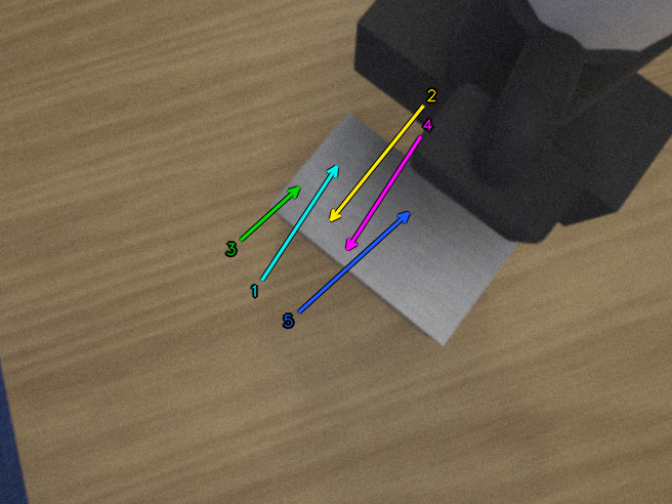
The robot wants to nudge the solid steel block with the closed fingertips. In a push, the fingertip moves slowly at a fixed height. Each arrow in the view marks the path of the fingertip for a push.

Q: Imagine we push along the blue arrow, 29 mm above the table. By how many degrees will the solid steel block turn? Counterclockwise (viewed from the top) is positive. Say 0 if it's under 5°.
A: 0
